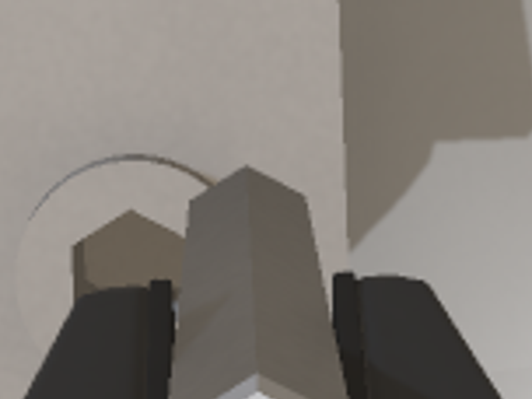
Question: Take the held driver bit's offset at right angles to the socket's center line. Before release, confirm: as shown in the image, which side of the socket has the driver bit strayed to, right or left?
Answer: Right

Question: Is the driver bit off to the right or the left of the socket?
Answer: It's off to the right.

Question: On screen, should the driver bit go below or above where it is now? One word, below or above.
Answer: below
